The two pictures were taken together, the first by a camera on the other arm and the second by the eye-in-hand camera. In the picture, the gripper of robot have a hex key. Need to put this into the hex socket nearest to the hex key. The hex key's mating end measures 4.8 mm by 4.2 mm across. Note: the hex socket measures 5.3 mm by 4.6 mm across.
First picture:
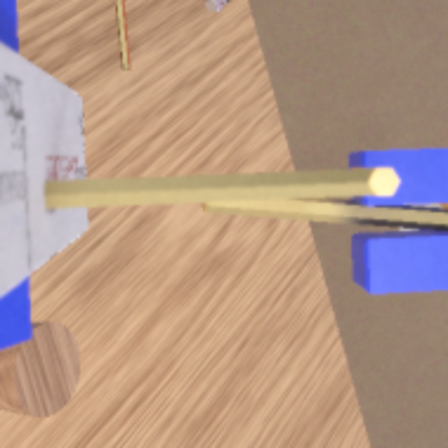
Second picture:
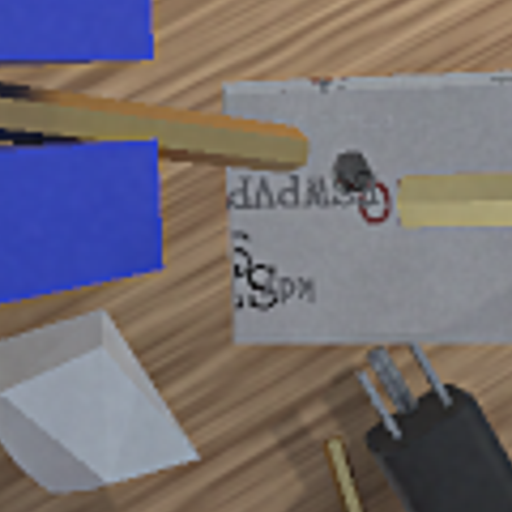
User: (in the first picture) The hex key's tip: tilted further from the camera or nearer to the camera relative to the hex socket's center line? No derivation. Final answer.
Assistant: Nearer

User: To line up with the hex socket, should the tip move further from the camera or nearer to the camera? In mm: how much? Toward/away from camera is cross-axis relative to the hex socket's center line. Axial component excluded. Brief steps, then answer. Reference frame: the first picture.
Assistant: The first picture: tip at (203, 200), hex socket at (79, 186)
The second picture: tip at (293, 150), hex socket at (350, 172)
Let g be the gap along the axis, d the offset away from the first picture's camera, and s the offset downward in the first picture
s ≈ 3.8 mm
In the first picture it looks 23.8 mm out along the axis: 0.99 g + 0.1 d = 23.8
In the second picture it looks 5.3 mm out along the axis: 0.42 g + 0.9 d - 0.12 s = 5.3
Solving: g = 24.6 mm, d = -5.1 mm
Answer: Further, 5.1 mm

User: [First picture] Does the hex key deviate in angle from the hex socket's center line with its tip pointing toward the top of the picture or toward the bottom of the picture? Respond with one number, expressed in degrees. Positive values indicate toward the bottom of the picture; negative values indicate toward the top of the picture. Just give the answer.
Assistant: -7
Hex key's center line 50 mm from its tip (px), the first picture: (439, 219)
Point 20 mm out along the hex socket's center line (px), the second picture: (268, 184)
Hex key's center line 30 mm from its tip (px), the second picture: (85, 123)
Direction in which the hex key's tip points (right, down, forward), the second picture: [0.39, 0.09, 0.92]
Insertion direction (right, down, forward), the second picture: [0.25, -0.04, 0.97]
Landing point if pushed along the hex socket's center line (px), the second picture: (391, 139)
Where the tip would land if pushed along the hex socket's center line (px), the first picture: (77, 205)

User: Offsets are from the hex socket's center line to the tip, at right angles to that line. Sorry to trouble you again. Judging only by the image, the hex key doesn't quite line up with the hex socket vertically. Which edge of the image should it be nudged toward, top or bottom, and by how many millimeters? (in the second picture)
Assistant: Bottom, 3.1 mm

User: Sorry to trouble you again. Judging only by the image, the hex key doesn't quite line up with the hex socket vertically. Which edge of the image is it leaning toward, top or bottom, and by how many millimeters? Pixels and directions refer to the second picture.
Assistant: Top, 3.1 mm

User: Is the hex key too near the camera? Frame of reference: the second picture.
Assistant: Yes

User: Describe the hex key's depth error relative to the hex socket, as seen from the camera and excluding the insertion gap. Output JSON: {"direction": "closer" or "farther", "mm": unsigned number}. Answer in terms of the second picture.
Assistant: {"direction": "closer", "mm": 5.5}

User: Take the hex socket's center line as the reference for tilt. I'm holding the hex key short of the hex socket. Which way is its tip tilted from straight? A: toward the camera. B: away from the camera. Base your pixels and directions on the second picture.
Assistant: A

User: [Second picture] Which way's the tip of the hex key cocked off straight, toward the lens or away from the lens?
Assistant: Toward
